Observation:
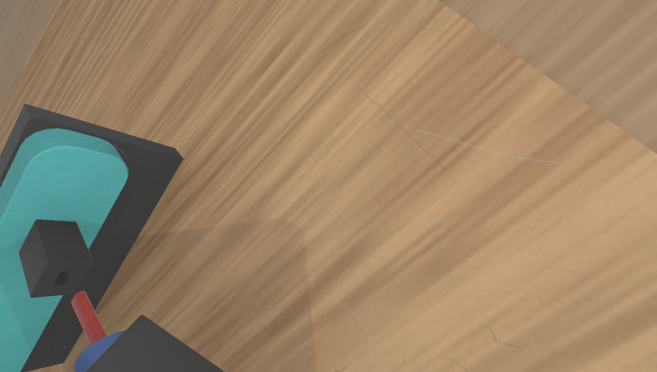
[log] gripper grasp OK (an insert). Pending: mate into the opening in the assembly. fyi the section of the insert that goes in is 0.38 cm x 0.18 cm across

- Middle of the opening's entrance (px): [62, 278]
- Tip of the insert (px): [78, 297]
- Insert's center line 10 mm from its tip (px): [97, 338]
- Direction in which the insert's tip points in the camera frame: [-0.66, -0.65, 0.38]
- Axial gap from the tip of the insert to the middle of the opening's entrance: 8.5 mm
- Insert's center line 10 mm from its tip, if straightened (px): [92, 336]
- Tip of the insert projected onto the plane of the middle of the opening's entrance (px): [67, 268]
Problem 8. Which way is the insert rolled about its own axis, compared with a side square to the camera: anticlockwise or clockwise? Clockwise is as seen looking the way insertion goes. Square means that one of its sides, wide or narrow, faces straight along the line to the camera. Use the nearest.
Clockwise
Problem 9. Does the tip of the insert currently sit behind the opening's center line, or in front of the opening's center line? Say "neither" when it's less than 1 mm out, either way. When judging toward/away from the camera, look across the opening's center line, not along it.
In front
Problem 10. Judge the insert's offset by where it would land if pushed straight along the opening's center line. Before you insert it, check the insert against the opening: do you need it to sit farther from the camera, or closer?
Farther
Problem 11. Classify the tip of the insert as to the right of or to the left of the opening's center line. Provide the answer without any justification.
Right
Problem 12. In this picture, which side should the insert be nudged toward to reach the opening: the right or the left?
It should be nudged toward the left.
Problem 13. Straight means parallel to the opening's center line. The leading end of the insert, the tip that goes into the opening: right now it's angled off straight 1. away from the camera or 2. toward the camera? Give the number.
2
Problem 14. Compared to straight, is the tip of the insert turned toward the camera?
Yes
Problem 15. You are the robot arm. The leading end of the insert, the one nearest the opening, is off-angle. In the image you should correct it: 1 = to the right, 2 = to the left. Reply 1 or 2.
1
